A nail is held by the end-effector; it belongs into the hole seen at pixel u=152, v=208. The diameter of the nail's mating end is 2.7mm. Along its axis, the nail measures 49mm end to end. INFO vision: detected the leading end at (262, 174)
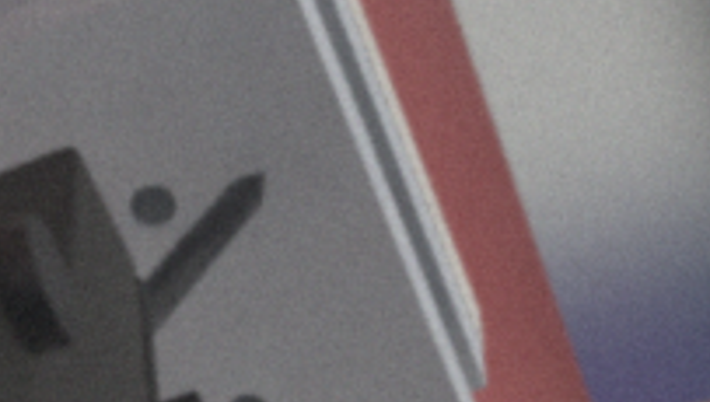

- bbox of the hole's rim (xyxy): [129, 187, 176, 228]
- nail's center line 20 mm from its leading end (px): (162, 291)
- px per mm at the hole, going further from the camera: 12.1
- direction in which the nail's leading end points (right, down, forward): [0.41, -0.37, 0.83]
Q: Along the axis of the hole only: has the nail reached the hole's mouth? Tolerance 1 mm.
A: yes
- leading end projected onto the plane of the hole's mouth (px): (262, 173)
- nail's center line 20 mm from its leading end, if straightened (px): (255, 325)
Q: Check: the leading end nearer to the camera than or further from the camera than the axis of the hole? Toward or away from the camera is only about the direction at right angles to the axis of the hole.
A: nearer
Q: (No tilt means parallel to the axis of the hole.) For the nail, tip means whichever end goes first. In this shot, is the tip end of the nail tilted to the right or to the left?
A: It's tilted to the right.
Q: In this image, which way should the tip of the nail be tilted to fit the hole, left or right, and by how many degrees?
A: Left, 17 degrees
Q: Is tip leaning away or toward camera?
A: away
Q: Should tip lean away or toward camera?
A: toward
